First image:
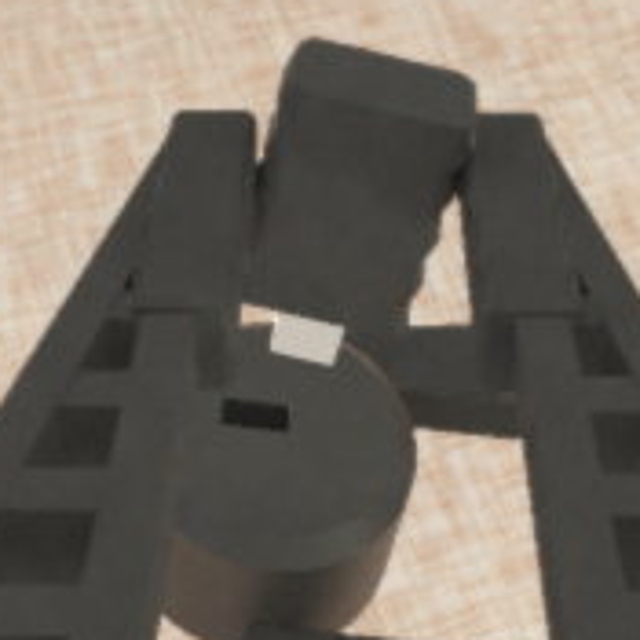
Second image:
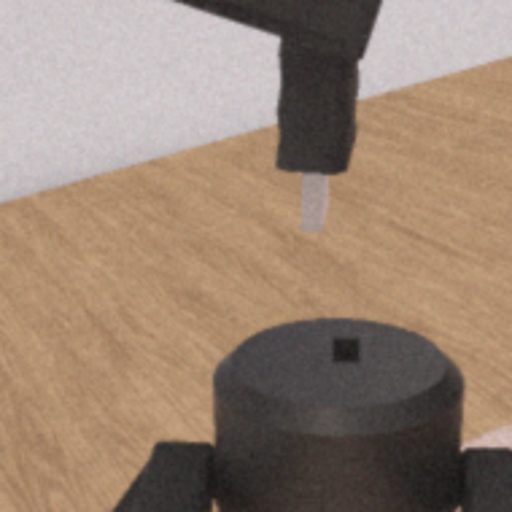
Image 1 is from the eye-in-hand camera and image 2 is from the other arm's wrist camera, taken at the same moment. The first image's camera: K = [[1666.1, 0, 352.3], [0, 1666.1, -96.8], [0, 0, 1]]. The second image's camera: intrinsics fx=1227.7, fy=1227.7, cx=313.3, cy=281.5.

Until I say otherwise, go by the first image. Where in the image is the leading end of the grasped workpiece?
[302, 348]
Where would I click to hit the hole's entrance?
[255, 415]
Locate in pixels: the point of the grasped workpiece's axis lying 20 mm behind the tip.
[354, 182]
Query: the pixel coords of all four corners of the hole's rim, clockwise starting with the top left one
[223, 397], [289, 406], [287, 432], [220, 424]
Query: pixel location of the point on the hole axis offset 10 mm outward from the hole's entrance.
[269, 346]
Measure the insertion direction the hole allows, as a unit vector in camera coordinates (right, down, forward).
[-0.16, 0.78, 0.60]
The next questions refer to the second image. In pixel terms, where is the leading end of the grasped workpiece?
[314, 222]
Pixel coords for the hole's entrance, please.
[346, 349]
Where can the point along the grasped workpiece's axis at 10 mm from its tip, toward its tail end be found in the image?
[318, 123]
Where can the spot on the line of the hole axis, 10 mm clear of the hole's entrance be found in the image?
[348, 259]
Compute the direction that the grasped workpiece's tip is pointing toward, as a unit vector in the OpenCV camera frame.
[-0.04, 0.91, 0.41]
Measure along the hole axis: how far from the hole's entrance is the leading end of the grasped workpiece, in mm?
15 mm
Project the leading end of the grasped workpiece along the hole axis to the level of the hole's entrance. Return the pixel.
[313, 358]
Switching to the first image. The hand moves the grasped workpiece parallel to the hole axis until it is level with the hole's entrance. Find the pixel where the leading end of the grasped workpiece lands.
[278, 451]
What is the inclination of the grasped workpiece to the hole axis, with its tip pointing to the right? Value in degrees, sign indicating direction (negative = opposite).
-3
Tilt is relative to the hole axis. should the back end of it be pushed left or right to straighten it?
left
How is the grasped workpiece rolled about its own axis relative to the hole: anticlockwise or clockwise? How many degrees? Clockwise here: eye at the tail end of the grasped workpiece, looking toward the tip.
5 degrees clockwise
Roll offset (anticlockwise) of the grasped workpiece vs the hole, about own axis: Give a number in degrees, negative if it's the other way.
-5
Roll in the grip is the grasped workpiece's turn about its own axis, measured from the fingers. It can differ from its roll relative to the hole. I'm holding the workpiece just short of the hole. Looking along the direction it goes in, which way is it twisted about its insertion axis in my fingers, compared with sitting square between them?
Clockwise
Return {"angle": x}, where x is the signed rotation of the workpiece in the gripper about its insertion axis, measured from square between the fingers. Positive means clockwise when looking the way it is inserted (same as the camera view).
{"angle": 6}
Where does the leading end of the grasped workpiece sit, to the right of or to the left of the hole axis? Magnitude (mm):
3 mm right
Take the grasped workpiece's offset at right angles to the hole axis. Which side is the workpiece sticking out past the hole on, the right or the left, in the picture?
right
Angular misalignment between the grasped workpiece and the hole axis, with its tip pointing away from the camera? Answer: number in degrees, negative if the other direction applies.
-2
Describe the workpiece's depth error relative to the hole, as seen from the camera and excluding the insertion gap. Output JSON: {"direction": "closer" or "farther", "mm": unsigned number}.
{"direction": "closer", "mm": 3}
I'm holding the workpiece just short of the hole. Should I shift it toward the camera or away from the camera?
I should shift it away from the camera.
